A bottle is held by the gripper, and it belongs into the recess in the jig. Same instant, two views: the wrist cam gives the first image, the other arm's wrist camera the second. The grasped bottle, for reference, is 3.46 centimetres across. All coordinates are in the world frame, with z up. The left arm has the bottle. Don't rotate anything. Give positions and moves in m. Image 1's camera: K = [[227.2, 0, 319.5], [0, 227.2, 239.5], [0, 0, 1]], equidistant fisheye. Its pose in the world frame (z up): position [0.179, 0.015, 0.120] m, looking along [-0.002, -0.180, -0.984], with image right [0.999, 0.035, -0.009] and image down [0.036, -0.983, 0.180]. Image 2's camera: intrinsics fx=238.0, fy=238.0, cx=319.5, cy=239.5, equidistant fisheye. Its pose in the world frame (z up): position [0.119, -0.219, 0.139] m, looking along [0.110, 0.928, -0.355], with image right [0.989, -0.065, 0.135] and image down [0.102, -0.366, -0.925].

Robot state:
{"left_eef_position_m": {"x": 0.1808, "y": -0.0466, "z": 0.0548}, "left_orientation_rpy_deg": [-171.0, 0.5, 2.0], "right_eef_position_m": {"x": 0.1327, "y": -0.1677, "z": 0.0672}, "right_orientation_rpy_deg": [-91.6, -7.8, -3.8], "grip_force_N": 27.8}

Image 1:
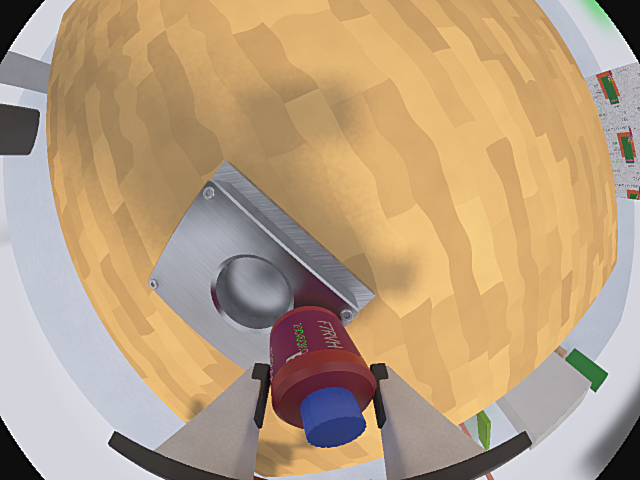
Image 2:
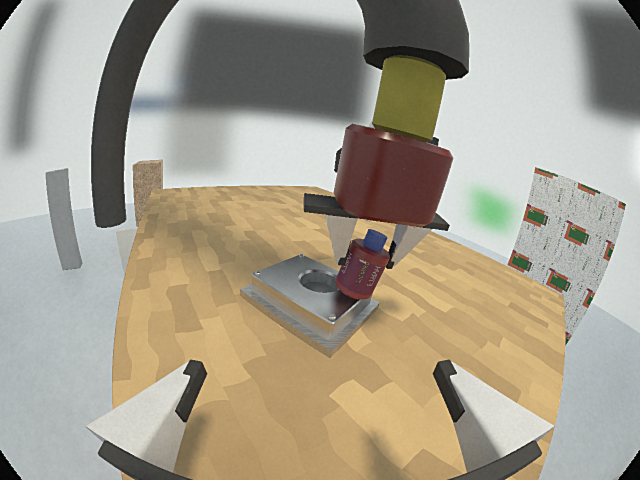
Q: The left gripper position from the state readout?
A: {"x": 0.1808, "y": -0.0466, "z": 0.0548}
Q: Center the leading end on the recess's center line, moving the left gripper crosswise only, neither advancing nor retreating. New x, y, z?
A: {"x": 0.1539, "y": -0.0294, "z": 0.0548}
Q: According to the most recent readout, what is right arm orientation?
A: [-91.6, -7.8, -3.8]
